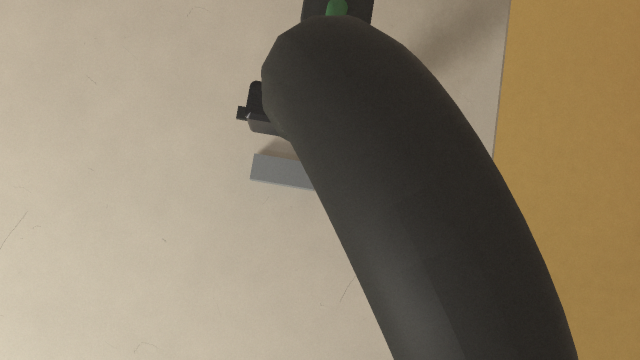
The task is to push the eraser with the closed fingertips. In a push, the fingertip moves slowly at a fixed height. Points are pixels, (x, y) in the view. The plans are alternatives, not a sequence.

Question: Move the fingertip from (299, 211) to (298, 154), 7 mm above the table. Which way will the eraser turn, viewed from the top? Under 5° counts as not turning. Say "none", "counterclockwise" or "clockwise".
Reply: counterclockwise

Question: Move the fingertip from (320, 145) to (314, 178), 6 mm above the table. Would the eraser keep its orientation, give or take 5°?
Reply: No.
